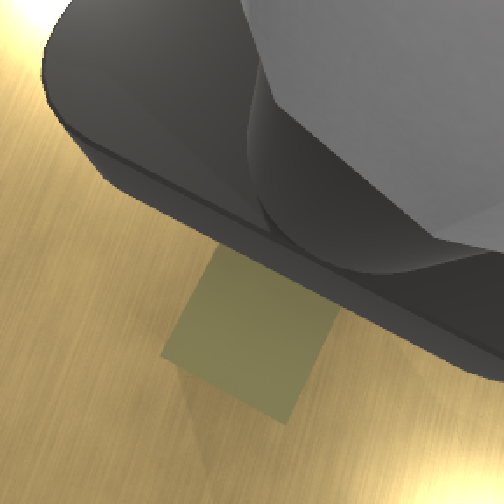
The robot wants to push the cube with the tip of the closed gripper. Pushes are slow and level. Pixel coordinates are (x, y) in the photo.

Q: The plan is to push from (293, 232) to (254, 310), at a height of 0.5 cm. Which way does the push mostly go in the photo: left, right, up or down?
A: down

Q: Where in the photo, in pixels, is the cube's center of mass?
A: (249, 324)

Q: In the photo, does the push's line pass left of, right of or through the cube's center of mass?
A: Through it

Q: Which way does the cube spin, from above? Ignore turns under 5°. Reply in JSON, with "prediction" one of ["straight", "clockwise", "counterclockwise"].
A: {"prediction": "straight"}
